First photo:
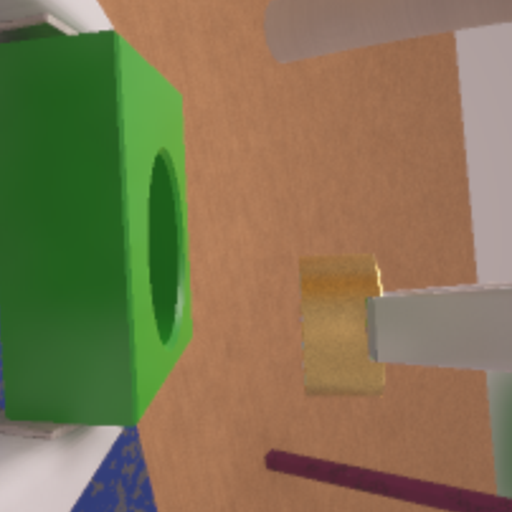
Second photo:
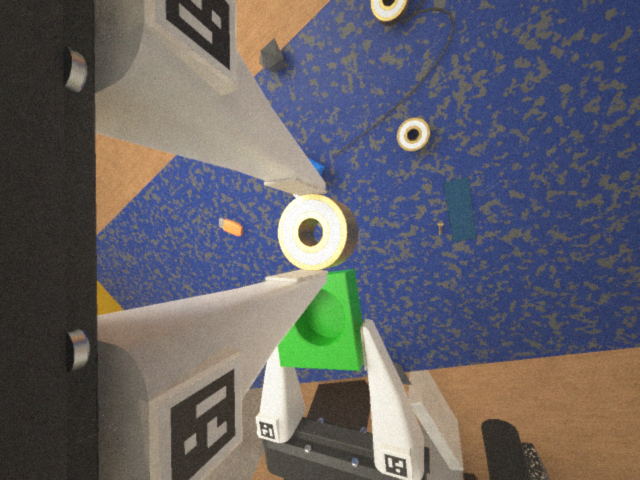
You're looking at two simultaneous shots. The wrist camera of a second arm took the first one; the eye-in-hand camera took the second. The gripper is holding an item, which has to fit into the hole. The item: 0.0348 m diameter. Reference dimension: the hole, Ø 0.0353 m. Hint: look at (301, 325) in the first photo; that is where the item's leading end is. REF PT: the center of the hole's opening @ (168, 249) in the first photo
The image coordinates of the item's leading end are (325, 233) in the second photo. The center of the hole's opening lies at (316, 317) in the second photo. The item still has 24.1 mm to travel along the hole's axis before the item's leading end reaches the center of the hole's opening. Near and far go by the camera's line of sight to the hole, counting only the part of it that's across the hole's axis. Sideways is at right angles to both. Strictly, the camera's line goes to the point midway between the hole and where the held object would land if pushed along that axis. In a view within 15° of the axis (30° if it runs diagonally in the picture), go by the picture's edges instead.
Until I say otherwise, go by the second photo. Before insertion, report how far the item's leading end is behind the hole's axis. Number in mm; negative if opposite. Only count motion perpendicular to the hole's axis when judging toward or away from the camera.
-33.0

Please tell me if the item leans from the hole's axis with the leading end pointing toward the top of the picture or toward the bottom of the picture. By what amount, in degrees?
0 deg

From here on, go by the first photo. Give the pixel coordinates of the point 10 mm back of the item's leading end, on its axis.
(344, 324)

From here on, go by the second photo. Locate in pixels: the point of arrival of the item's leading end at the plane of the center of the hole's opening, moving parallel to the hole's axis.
(341, 234)

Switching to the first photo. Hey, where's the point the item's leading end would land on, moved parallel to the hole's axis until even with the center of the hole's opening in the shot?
(205, 325)

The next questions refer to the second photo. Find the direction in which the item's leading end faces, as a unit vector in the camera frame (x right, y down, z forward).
[0.42, 0.00, 0.91]

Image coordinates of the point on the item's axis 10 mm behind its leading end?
(317, 232)

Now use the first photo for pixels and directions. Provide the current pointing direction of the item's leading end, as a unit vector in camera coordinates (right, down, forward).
[-0.96, 0.05, 0.27]

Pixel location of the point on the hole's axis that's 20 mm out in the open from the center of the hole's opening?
(280, 245)

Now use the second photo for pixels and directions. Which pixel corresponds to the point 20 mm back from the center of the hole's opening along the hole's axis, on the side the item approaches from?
(301, 327)
